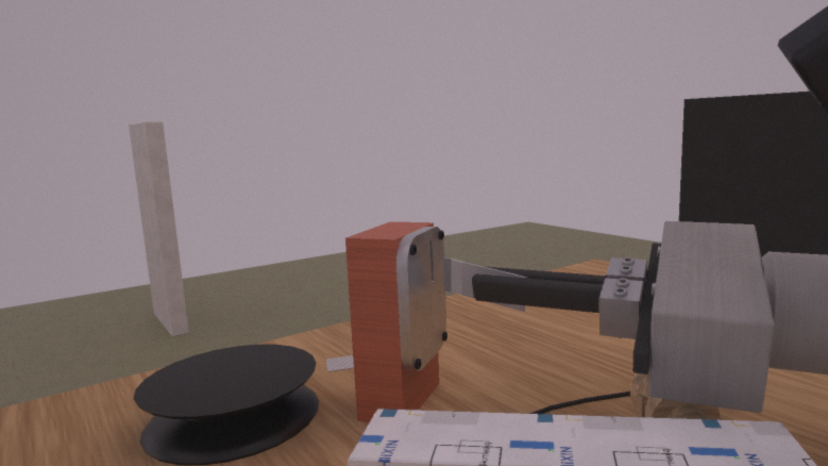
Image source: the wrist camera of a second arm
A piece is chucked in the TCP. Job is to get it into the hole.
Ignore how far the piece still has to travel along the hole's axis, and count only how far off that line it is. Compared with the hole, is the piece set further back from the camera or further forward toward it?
Further back
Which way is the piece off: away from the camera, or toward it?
away
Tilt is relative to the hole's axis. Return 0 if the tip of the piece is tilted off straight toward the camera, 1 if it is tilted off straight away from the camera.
1
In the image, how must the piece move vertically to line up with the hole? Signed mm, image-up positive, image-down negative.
+6.3 mm
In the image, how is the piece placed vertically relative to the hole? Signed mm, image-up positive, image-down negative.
-6.3 mm
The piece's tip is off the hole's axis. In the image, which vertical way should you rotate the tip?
Down
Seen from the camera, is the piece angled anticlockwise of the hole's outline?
Yes
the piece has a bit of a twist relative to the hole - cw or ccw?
ccw
